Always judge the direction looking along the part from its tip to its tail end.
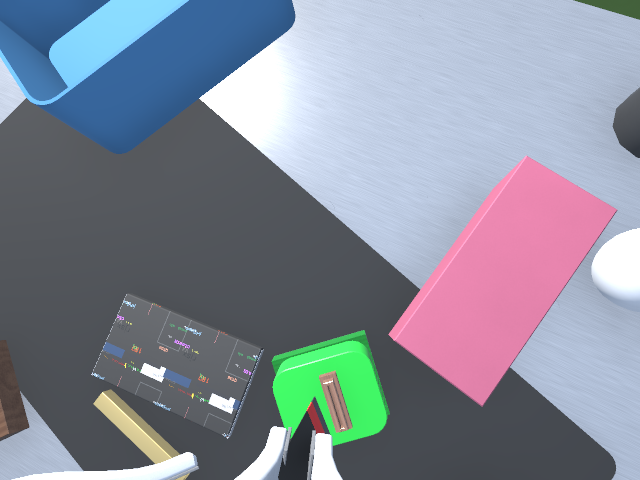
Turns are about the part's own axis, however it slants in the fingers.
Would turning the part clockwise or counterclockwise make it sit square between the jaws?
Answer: counterclockwise
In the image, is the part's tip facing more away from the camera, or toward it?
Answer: away
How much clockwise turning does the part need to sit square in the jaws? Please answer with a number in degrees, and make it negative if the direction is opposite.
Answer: -28.7
